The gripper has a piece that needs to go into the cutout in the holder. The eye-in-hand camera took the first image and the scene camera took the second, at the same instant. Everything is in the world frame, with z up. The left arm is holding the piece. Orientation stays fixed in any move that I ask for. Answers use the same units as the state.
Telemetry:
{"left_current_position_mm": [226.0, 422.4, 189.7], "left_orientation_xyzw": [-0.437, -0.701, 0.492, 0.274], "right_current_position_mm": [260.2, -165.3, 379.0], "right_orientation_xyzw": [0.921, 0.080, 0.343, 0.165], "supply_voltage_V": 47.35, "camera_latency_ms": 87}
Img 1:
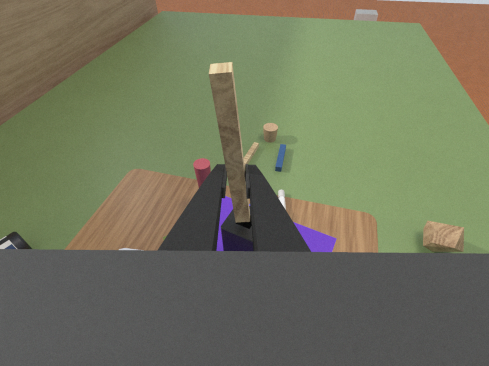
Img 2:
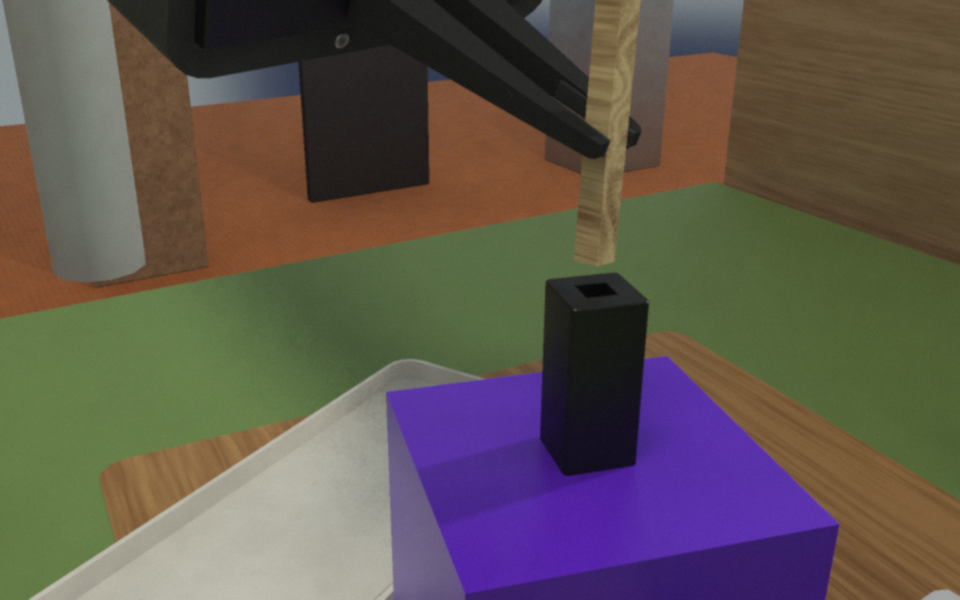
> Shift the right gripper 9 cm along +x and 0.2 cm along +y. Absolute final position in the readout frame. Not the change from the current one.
[350.2, -163.3, 379.0]
